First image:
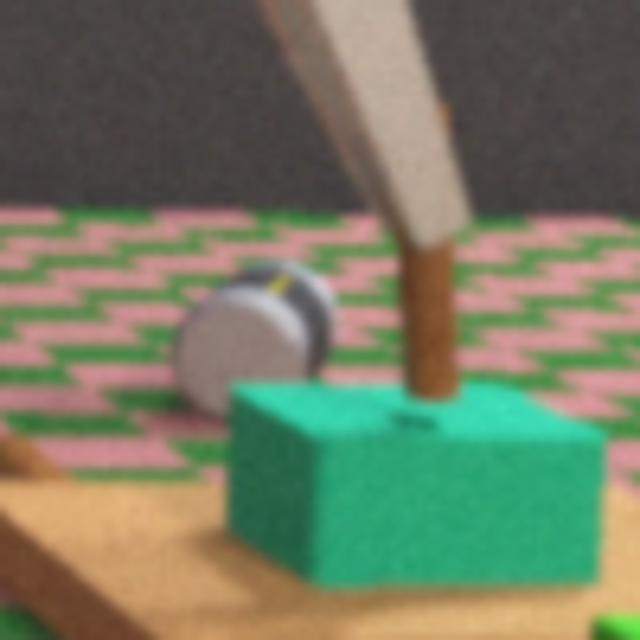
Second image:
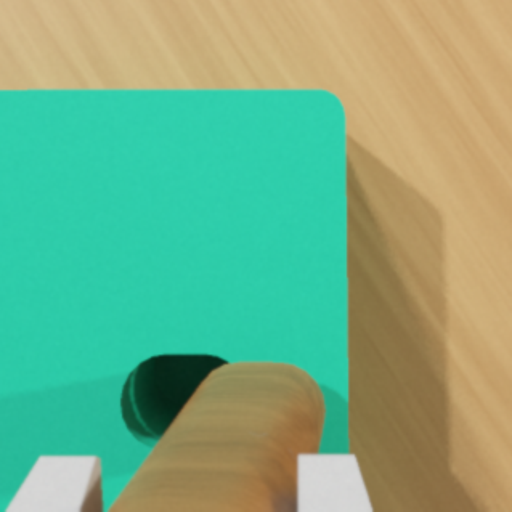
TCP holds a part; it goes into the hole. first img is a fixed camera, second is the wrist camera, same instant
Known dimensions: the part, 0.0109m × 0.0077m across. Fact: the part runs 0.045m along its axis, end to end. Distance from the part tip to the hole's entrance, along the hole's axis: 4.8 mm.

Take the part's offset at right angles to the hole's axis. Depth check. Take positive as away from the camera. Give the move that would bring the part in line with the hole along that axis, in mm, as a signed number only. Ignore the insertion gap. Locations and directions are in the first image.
+6.3
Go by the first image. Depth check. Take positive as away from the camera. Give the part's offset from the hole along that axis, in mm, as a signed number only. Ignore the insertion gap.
-6.3
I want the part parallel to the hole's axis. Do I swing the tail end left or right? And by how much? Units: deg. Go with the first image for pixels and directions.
right, 5°
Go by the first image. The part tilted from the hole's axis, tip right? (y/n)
yes
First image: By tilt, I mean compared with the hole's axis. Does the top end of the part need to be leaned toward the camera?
Yes
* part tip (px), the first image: (431, 397)
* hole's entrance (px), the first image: (413, 420)
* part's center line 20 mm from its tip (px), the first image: (425, 268)
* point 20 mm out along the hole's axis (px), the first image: (419, 293)
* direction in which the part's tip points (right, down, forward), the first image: [0.04, 1.00, -0.01]
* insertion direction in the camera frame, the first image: [-0.04, 1.00, 0.05]
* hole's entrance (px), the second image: (184, 401)
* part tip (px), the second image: (259, 410)
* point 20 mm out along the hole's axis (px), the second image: (151, 451)
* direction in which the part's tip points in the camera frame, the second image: [0.07, 0.11, 0.99]
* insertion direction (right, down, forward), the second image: [0.00, 0.18, 0.98]
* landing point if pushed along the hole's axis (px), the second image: (261, 400)
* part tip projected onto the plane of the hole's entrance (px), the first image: (429, 428)
